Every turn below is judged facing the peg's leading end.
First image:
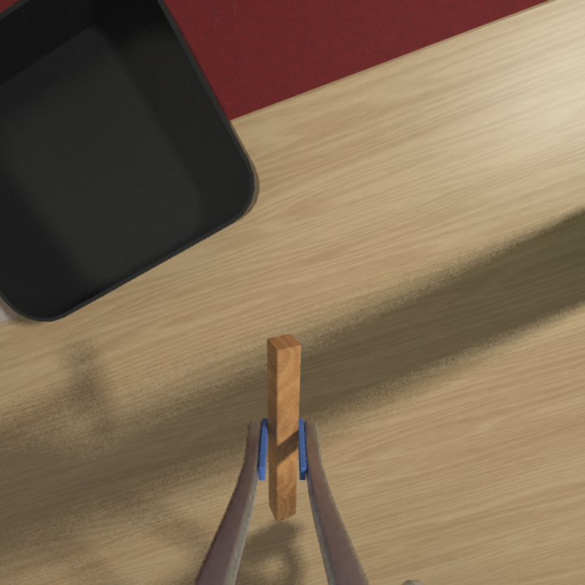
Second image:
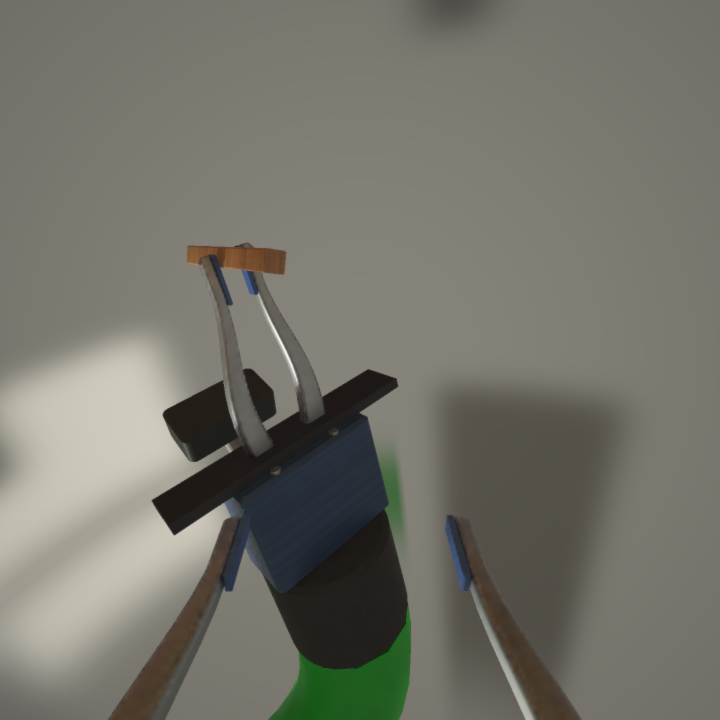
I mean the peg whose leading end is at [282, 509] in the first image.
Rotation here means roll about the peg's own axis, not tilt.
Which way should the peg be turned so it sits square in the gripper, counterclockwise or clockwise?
Counterclockwise
